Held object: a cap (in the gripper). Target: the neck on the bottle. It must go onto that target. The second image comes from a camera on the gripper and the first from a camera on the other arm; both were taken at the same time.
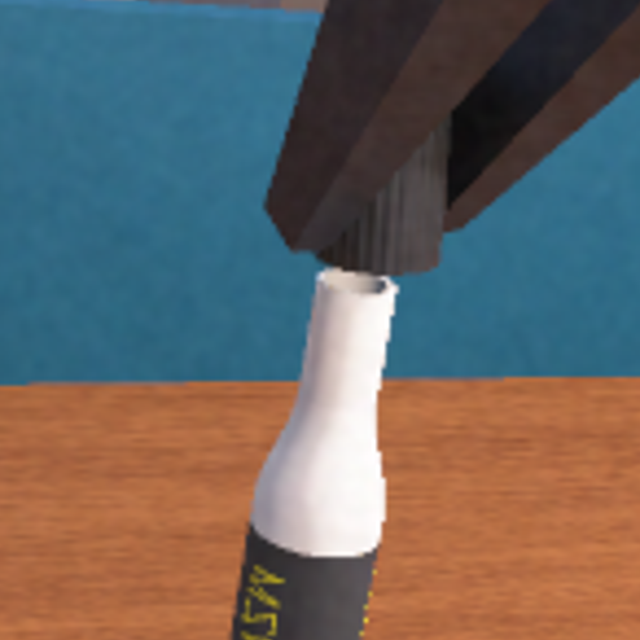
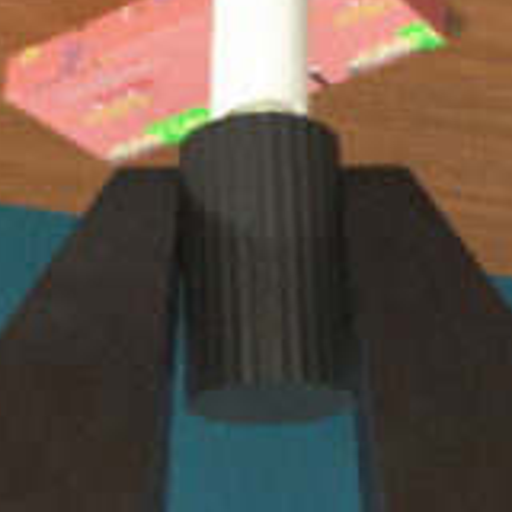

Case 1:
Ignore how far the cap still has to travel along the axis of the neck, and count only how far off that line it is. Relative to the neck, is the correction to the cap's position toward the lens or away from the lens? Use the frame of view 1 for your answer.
Away from the lens
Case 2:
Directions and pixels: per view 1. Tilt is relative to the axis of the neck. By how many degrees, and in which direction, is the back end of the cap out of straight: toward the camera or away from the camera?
2°, away from the camera
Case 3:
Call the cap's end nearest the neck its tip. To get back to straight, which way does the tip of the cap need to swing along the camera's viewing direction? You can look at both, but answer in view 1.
Away from the camera
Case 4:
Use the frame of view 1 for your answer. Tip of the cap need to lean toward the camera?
No
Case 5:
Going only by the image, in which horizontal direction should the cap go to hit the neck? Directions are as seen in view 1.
Leftward
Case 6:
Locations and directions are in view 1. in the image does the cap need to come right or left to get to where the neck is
left
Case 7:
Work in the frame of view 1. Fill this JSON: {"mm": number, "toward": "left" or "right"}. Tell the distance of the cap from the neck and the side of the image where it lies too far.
{"mm": 2, "toward": "right"}
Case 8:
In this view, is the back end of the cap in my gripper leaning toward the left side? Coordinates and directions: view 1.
Yes
